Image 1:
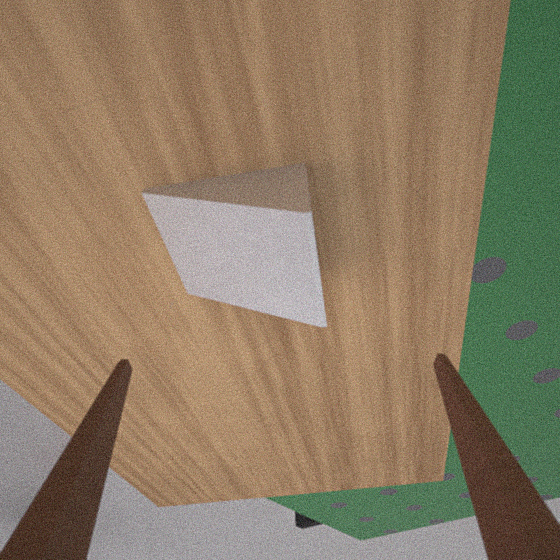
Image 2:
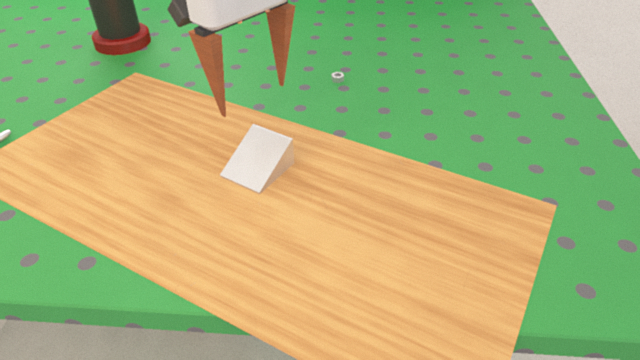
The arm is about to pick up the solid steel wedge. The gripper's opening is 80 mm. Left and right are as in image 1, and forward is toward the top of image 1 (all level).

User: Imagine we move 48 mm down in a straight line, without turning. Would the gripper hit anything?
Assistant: No
